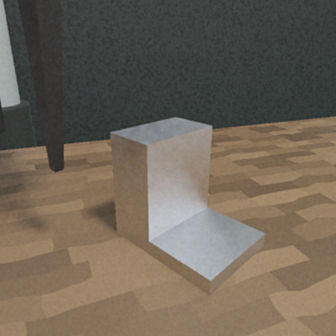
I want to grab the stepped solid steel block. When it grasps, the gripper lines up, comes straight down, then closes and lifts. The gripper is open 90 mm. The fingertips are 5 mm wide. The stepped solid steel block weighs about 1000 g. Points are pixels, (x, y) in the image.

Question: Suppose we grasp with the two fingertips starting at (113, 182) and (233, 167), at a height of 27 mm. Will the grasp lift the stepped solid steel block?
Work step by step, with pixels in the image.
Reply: Way in: clear.
The fingers overlap it by 40 mm from their tips.
They meet a corner or a slope.
That's too steep for friction to hold.
Answer: No.
